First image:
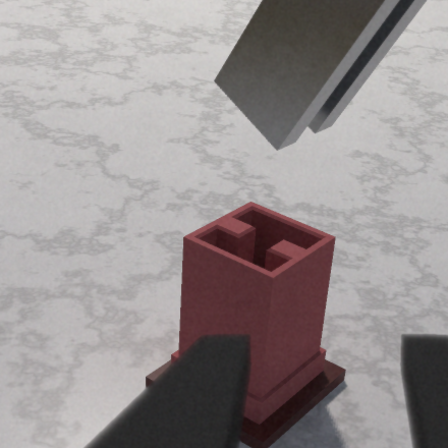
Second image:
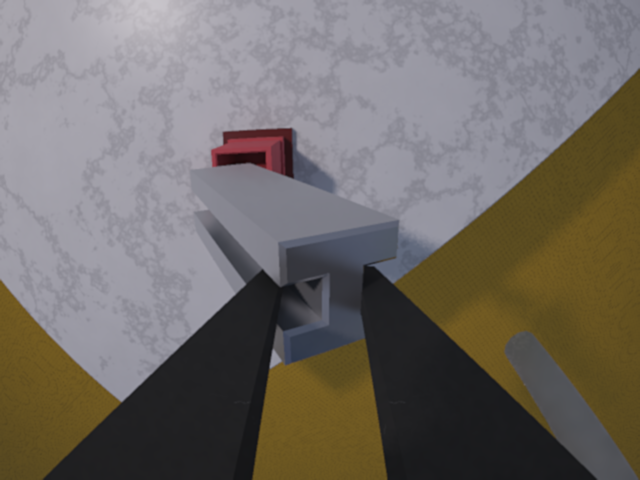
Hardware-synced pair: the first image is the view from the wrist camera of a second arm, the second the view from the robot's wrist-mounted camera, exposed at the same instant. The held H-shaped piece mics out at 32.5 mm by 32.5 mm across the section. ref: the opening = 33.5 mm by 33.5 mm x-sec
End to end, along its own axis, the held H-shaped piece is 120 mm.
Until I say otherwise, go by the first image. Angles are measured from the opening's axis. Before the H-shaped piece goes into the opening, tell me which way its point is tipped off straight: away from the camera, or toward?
Away
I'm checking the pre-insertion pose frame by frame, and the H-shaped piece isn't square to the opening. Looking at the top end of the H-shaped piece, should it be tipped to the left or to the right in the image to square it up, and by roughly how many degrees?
To the left, about 23°
